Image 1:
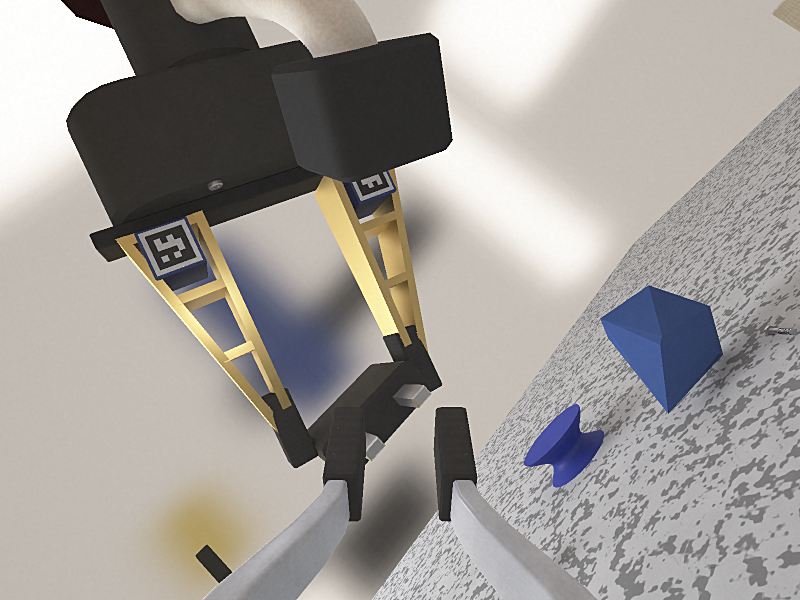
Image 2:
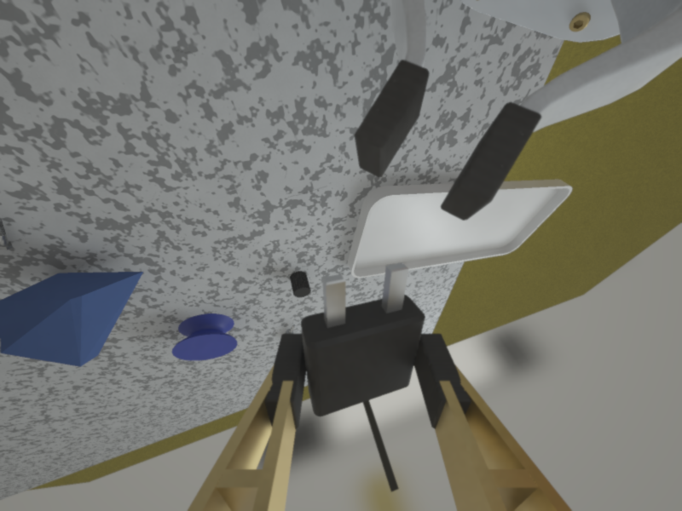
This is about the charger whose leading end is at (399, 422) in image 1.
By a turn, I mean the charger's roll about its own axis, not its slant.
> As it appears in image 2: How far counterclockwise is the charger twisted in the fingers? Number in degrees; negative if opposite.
18
